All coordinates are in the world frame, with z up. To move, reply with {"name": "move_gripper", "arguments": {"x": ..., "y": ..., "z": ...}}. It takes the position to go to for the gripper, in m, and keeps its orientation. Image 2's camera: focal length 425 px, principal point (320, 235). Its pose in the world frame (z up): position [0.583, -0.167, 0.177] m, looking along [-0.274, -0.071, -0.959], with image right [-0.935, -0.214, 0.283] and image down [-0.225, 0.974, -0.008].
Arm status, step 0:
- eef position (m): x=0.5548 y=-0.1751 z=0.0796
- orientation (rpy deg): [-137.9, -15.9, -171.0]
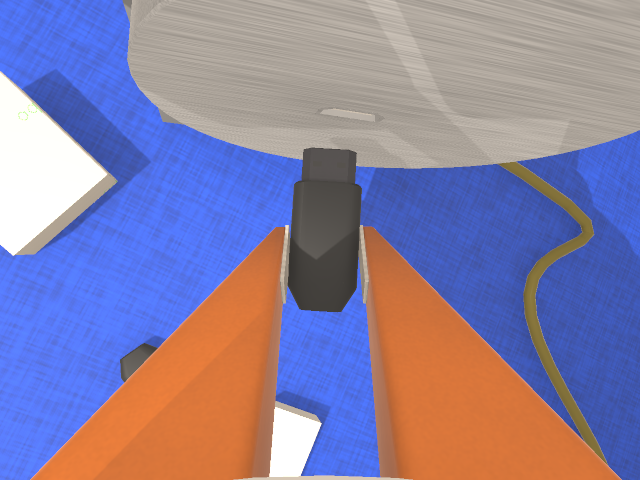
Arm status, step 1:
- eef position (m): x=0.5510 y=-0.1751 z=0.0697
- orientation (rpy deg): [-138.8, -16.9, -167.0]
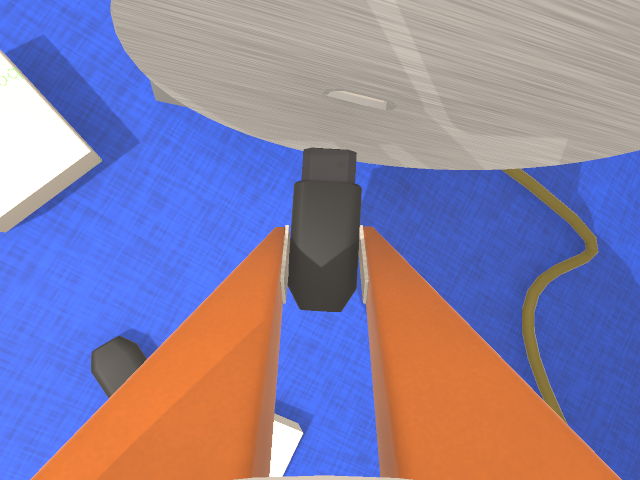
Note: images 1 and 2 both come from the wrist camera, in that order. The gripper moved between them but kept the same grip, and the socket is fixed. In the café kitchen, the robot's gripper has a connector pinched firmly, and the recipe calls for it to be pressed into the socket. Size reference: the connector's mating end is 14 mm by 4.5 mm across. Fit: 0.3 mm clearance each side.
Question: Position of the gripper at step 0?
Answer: x=0.5548 y=-0.1751 z=0.0796
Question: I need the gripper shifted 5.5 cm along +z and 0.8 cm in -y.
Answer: {"name": "move_gripper", "arguments": {"x": 0.5510, "y": -0.1831, "z": 0.1247}}
